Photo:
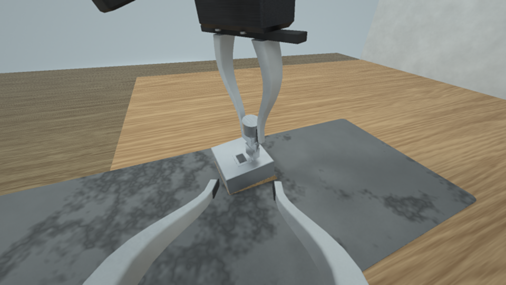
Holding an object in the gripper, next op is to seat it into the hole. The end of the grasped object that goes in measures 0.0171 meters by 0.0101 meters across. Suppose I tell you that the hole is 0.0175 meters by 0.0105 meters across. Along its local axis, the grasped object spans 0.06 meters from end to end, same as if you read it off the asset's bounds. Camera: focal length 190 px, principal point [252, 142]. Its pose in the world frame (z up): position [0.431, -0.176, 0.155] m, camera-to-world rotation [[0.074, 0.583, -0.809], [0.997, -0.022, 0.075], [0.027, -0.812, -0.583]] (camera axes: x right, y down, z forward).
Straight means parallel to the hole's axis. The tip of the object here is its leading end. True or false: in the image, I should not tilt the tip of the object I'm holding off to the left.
True

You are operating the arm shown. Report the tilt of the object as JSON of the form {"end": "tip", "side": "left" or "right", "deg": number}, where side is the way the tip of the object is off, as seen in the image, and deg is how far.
{"end": "tip", "side": "left", "deg": 2.0}

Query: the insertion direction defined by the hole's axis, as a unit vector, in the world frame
[-0.04, 0.11, -0.99]

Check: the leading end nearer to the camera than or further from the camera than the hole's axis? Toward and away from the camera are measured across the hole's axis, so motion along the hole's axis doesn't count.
nearer

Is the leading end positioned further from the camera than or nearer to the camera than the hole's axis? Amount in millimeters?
5.2 mm nearer

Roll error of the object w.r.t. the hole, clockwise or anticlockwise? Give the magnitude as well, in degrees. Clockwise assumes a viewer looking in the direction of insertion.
Unclear from this view: probably between 4.0° clockwise and 24.0° anticlockwise. I'd look again from closer, or from another side.

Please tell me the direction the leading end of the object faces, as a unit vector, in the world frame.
[-0.19, 0.07, -0.98]

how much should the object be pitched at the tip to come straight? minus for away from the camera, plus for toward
+8.9°

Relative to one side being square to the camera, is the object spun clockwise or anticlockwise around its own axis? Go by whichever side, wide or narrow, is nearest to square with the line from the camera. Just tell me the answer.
anticlockwise

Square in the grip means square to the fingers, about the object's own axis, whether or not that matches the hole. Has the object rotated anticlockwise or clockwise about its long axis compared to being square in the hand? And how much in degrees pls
Hard to tell from this view: somewhere between 25.0° clockwise and 3.0° anticlockwise. I'd look again from closer, or from another side.

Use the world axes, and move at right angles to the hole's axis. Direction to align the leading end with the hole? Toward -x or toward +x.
-x

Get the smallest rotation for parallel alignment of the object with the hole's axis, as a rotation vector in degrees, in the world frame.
[2, -9, -1]
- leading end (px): [252, 155]
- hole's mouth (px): [241, 157]
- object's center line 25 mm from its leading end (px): [252, 142]
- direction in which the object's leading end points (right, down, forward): [0.03, 0.68, 0.73]
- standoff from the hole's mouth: 6.8 mm
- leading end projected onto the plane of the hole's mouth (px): [253, 158]
